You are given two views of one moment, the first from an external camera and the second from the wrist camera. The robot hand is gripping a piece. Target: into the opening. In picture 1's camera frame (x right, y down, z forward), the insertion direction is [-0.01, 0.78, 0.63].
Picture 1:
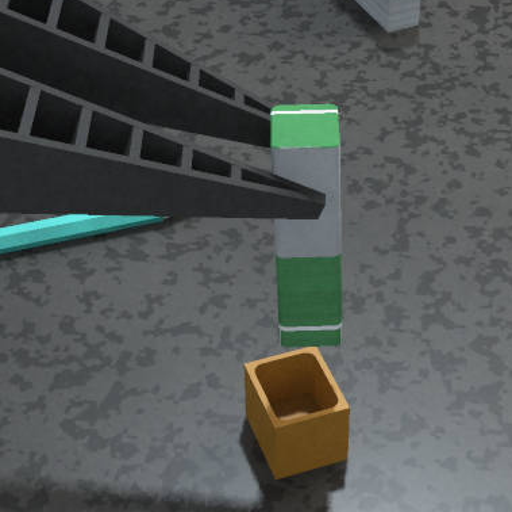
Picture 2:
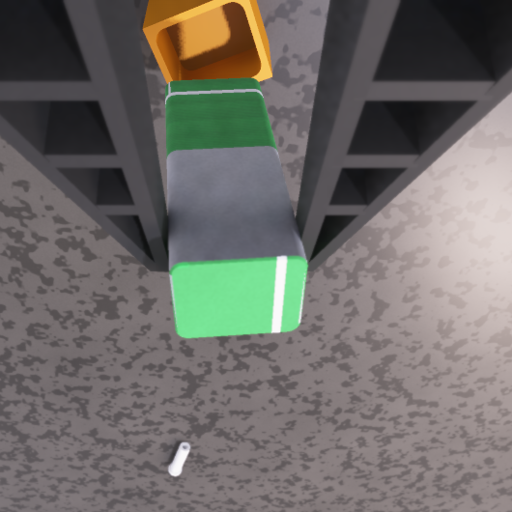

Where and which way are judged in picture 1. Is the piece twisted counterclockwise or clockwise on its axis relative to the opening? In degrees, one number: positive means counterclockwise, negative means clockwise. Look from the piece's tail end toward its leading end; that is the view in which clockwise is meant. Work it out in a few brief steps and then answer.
Across its leading end, its midline runs from [279, 323] to [340, 321]
Matched to the opening, that would run from [281, 329] to [338, 315]
So it's rolled about 20° clockwise
=> -20
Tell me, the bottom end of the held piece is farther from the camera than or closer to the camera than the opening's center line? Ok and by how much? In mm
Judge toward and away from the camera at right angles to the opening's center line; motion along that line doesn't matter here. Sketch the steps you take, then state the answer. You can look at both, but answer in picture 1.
Picture 1: leading end at [310, 322], opening at [295, 385]
Picture 2: leading end at [213, 115], opening at [209, 53]
Let g be the gap along the axis, d the offset away from picture 1's camera, and s the offset to the right in picture 1
s ≈ 4.3 mm
In picture 1 it looks 18.8 mm out along the axis: 0.7 g + 0.72 d - 0.01 s = 18.8
In picture 2 it looks 1.5 mm across the axis (right is positive): 1.0 d + 0.05 s = 1.5
Solving: g = 25.6 mm, d = 1.3 mm
=> Farther, 1.3 mm
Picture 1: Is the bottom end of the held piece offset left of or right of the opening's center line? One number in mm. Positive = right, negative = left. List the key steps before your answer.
Leading end at [310, 322], opening at [295, 385]
Gap along the axis ≈ 25.6 mm
Pushed straight in, it lands at [309, 382]
Its miss has a component of 13.7 px right
Scale that way ≈ 3.19 px/mm
Offset = 13.7 / 3.19 = 4.3 mm
=> +4.3
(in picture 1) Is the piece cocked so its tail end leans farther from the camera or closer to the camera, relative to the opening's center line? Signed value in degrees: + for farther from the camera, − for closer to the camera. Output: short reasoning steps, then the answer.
If it were straight, the piece would be seen about 47° from end-on
It's seen about 51° from end-on
Its tail end leans 51 - 47 = 4° farther from the camera, so its leading end points closer to the camera
=> +4
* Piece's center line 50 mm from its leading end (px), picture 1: [306, 182]
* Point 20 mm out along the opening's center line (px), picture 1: [296, 338]
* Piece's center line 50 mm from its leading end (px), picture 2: [229, 236]
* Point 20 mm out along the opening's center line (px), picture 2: [208, 88]
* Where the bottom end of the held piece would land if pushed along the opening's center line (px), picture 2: [214, 69]
